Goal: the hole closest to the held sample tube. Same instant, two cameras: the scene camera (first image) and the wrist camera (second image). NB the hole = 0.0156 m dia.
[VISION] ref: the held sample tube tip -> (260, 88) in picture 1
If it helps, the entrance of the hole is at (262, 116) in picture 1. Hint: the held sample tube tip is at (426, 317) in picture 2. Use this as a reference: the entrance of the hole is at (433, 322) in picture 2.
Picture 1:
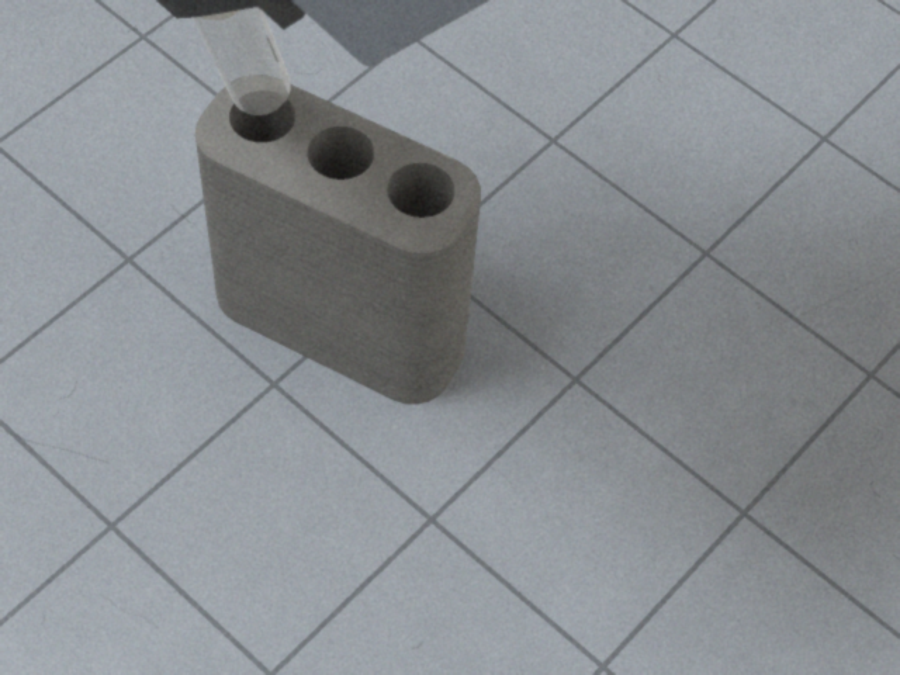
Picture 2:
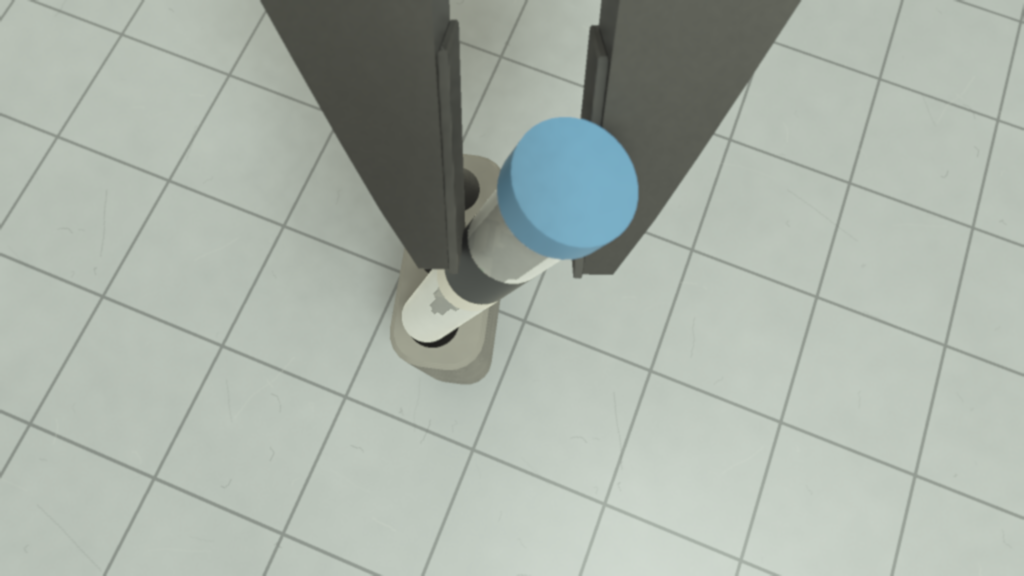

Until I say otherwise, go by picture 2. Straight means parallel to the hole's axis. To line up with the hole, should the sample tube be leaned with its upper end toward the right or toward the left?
Its upper end should be leaned toward the left.
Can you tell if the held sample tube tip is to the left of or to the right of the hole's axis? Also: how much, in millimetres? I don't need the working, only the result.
left, 0.7 mm
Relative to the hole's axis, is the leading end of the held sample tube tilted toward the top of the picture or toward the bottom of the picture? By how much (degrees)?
0.0 deg
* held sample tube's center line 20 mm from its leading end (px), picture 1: (245, 52)
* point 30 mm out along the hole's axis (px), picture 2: (418, 302)
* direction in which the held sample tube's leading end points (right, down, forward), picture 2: [-0.32, 0.21, 0.92]
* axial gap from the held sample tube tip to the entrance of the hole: 9.4 mm
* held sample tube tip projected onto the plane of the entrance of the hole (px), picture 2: (430, 322)
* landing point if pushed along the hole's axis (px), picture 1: (262, 113)
